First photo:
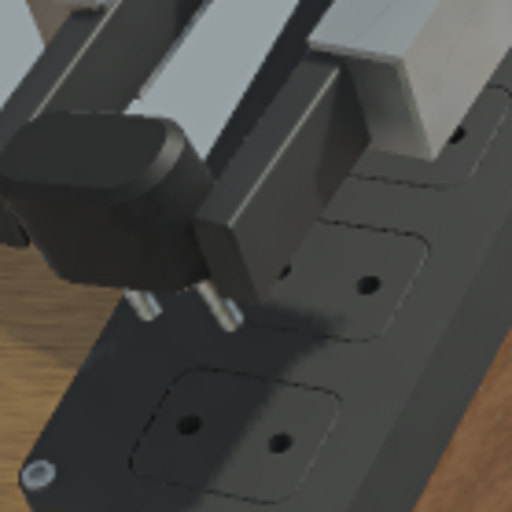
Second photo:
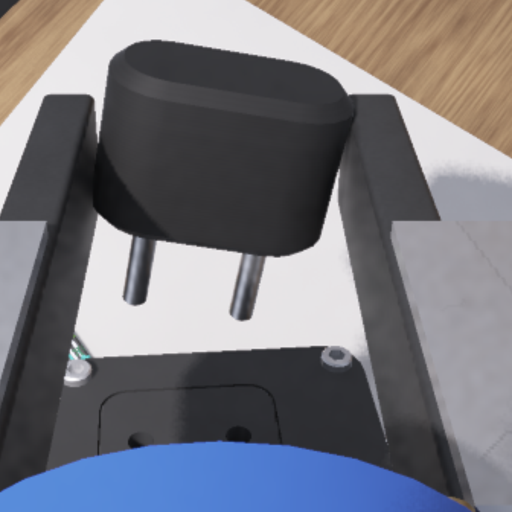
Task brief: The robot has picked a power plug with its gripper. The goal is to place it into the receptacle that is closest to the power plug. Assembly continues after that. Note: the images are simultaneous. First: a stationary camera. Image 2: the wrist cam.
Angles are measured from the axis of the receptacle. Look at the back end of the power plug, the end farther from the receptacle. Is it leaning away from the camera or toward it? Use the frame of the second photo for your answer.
Away
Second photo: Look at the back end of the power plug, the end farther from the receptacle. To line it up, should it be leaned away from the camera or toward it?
Toward it
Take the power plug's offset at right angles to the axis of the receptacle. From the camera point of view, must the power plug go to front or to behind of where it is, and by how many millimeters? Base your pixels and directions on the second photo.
To behind, 1 mm
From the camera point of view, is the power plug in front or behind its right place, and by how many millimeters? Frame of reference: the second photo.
In front, 1 mm
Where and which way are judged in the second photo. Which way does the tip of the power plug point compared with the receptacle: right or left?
Left
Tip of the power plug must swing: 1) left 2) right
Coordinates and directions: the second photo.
2
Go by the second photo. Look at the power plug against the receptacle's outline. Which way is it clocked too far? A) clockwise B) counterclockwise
A
